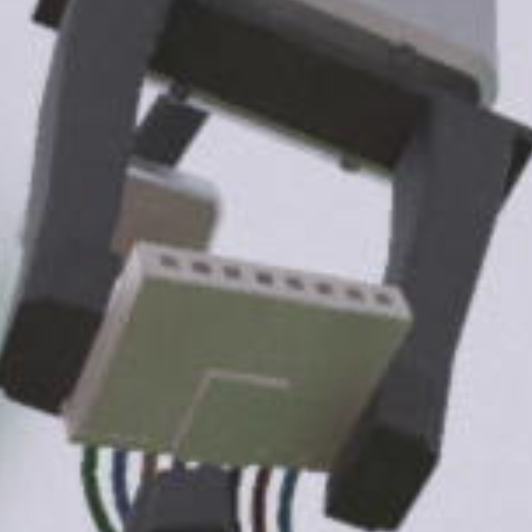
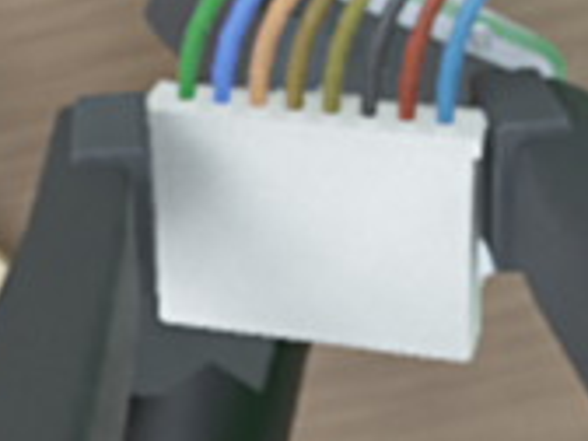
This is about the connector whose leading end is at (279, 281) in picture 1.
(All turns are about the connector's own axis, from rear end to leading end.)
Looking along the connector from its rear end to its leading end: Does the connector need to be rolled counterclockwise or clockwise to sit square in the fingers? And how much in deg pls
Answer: 20.5° counterclockwise
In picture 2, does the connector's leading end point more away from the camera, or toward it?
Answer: away
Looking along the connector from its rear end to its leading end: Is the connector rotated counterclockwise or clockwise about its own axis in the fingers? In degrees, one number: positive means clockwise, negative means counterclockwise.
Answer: 20.5
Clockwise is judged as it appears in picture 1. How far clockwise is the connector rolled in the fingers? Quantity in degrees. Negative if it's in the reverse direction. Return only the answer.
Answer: -20.5
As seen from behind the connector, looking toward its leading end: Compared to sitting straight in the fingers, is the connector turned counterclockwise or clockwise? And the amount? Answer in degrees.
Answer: 20.5° clockwise
